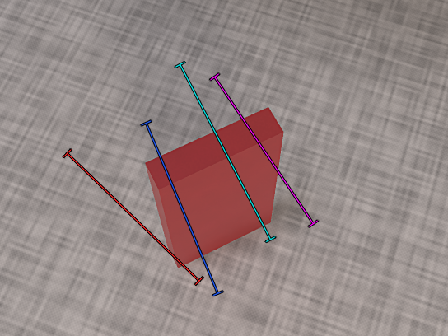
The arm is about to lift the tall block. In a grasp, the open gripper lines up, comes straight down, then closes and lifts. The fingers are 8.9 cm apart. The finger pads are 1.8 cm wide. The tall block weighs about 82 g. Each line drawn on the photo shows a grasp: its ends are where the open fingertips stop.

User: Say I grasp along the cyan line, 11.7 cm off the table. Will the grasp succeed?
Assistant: No.
